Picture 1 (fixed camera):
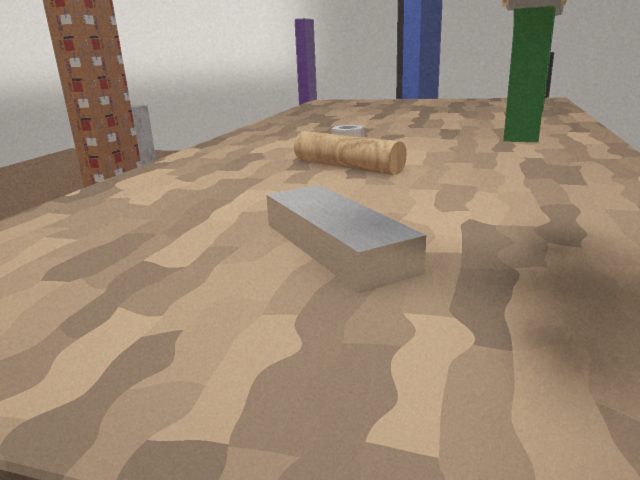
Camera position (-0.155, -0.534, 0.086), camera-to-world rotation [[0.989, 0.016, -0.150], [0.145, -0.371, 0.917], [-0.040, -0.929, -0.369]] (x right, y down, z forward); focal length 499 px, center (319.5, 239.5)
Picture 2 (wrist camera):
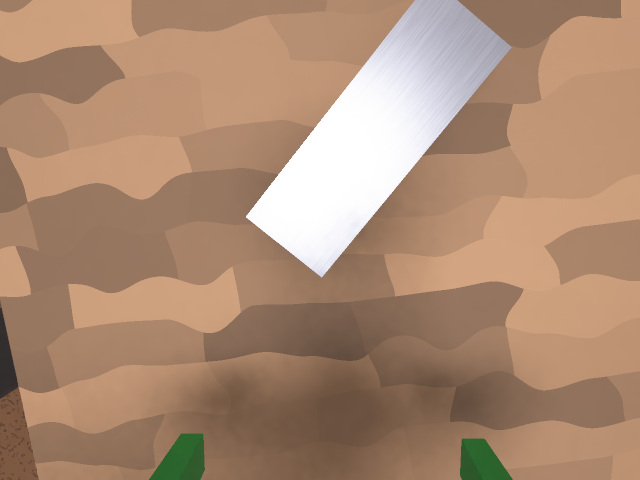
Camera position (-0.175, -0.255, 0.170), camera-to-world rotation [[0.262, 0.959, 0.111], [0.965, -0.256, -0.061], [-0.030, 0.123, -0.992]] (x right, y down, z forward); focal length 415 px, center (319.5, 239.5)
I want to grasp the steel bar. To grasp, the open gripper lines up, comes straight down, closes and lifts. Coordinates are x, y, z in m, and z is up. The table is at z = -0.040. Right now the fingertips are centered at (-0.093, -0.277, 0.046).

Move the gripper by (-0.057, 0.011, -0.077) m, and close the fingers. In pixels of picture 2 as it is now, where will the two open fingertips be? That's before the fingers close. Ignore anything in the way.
(239, 245) and (408, 246)

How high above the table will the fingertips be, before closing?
0.008 m

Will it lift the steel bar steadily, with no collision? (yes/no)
no

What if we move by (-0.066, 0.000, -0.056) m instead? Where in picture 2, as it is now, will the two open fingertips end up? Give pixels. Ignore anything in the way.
(199, 239) and (387, 240)

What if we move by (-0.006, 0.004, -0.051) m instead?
(243, 366) and (430, 368)
